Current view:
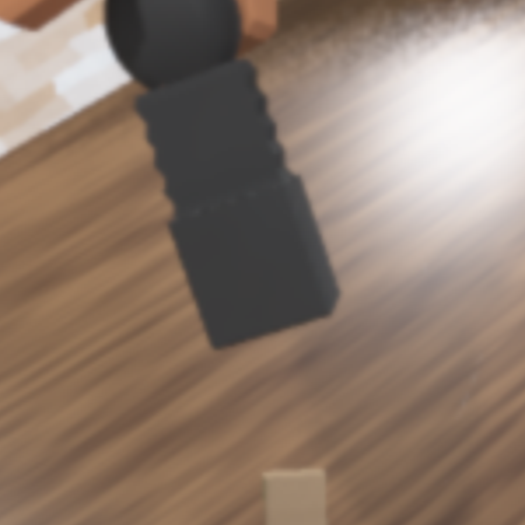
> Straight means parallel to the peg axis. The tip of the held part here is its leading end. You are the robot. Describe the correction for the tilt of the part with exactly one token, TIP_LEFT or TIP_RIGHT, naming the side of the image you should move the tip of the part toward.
TIP_LEFT
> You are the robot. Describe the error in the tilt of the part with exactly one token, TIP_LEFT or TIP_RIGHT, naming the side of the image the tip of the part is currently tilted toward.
TIP_RIGHT
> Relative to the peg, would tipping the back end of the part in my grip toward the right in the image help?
Yes
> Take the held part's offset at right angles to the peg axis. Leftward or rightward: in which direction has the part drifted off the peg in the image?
Leftward
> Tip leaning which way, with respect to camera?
Away from the camera.
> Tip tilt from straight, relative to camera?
6° away from the camera.
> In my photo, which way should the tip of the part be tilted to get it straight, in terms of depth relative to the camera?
Toward the camera
